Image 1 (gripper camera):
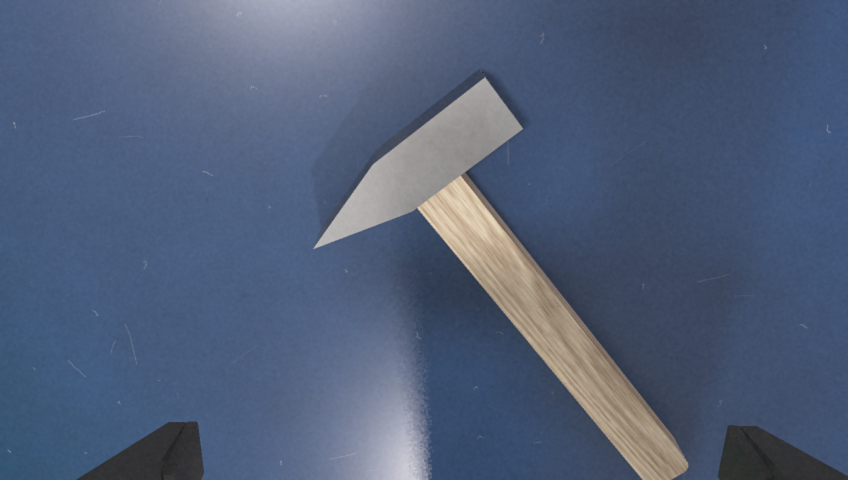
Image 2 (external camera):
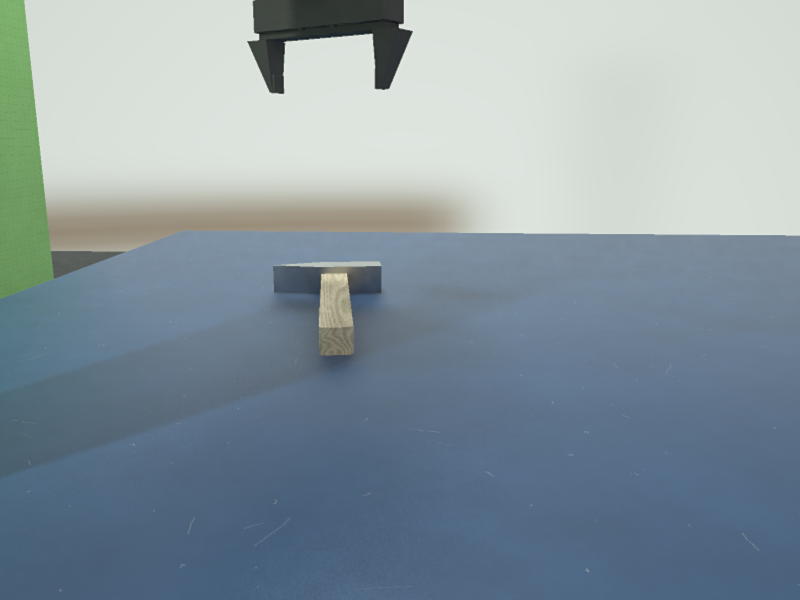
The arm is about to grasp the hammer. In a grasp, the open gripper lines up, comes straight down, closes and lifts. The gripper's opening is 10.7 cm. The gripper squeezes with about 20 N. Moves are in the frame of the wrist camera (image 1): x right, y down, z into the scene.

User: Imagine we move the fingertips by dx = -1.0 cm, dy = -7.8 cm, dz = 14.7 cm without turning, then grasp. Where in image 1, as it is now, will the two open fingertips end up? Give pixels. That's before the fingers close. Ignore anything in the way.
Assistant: (289, 153) and (546, 156)

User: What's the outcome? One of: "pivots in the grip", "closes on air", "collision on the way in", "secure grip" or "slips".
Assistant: secure grip
